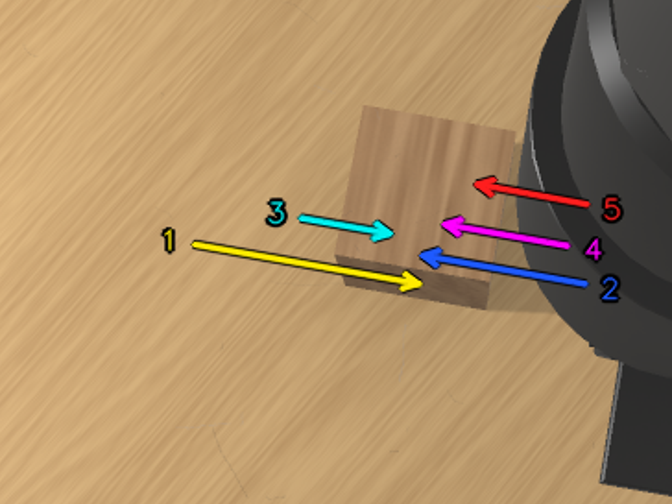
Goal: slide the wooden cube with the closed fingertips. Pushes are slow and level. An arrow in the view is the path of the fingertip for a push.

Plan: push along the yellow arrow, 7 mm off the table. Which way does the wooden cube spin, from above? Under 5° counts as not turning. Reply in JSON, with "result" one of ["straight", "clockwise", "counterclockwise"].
{"result": "counterclockwise"}
